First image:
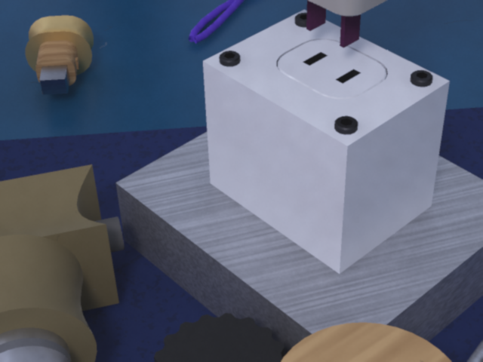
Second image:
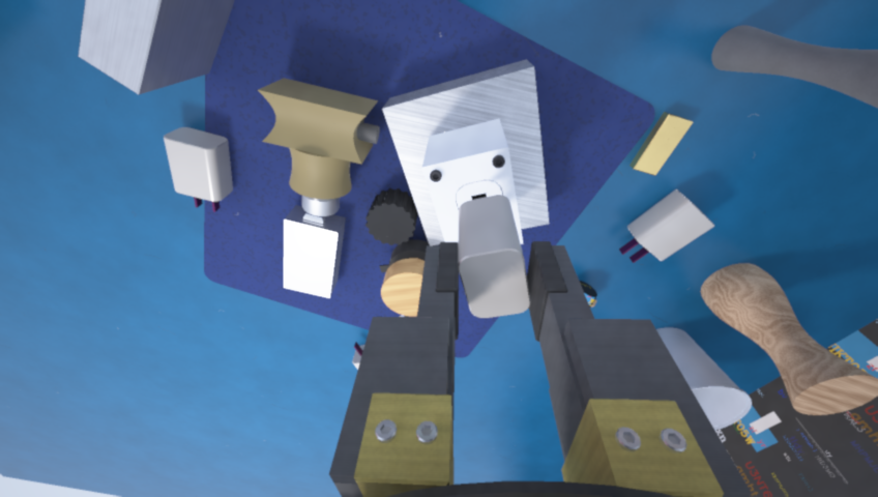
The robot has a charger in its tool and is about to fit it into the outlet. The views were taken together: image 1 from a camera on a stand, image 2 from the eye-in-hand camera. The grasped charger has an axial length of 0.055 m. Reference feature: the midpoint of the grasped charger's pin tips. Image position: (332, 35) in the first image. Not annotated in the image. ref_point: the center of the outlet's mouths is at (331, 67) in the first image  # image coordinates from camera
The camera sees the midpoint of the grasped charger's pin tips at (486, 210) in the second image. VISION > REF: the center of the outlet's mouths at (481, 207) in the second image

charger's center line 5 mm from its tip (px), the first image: (333, 19)
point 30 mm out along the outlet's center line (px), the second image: (484, 240)
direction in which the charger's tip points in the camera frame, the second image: [0.05, -0.59, 0.81]
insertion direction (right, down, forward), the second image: [0.05, -0.59, 0.80]
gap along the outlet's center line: 8.3 mm
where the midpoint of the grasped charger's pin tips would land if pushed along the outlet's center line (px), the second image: (485, 202)
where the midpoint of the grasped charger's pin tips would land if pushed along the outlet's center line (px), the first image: (331, 60)
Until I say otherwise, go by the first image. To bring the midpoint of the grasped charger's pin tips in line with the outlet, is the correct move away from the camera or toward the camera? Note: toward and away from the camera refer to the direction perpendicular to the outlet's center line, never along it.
toward
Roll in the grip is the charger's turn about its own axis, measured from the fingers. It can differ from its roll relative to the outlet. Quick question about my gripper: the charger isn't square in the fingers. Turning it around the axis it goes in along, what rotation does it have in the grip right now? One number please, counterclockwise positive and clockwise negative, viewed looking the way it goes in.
13°
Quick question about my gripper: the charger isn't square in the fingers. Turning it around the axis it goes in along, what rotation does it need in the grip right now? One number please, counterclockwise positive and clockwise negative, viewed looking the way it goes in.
-13°
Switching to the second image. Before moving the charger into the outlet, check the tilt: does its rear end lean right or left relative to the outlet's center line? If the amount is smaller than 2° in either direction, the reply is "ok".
ok
